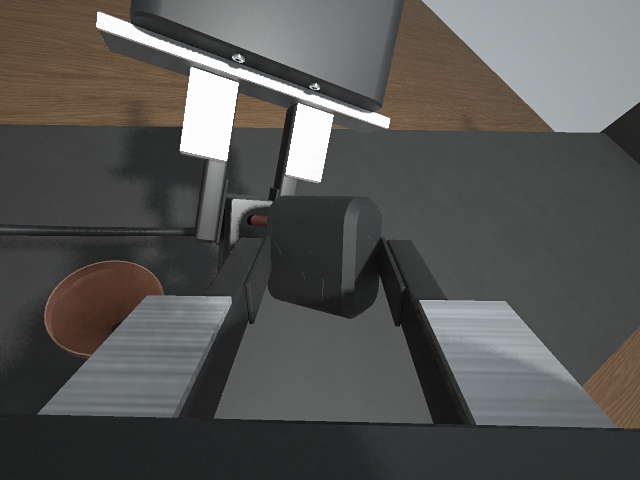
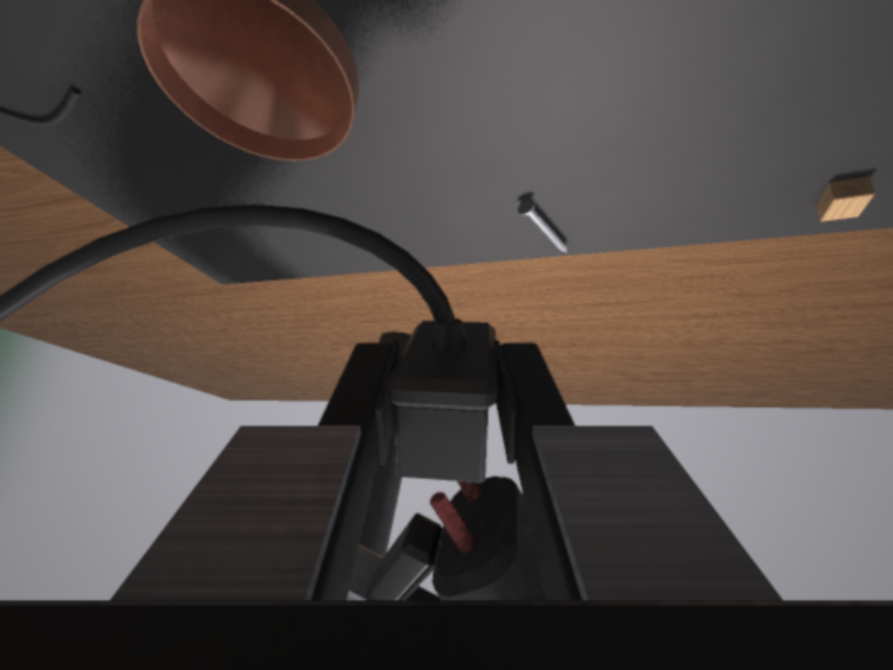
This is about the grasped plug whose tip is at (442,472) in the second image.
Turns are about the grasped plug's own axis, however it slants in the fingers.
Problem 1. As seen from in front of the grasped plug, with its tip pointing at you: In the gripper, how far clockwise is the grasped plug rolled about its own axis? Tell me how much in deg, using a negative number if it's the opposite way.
-1
